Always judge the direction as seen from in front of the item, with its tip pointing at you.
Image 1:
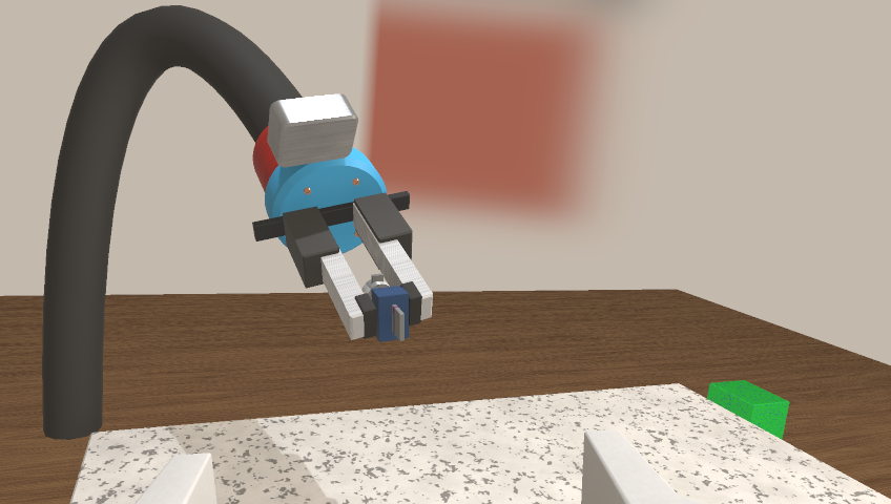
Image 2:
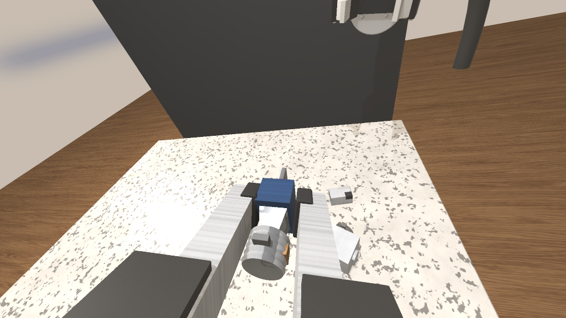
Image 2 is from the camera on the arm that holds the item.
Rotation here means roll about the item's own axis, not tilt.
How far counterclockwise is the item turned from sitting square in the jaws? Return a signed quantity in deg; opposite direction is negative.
-7
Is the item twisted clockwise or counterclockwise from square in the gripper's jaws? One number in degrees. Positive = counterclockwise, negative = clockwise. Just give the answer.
-7
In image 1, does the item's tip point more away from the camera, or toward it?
Toward
